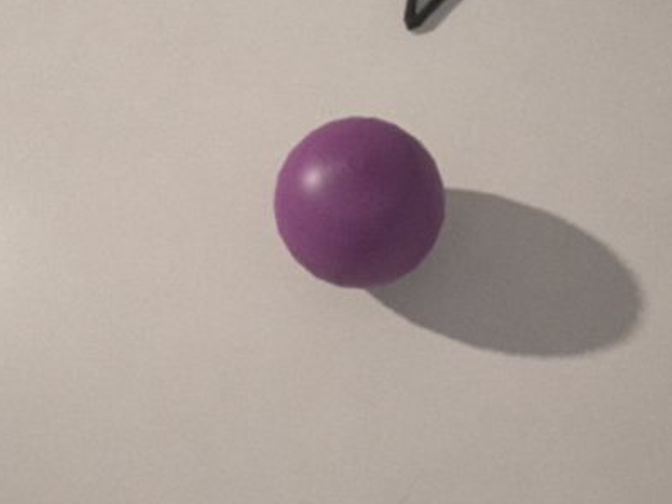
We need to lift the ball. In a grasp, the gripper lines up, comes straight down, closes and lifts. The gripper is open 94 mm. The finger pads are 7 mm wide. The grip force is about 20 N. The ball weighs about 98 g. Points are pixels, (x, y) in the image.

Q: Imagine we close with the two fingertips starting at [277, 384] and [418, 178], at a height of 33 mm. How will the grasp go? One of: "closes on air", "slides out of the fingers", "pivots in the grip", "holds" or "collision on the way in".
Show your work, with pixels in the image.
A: Way in: a finger hits the ball at [415, 145].
Answer: collision on the way in
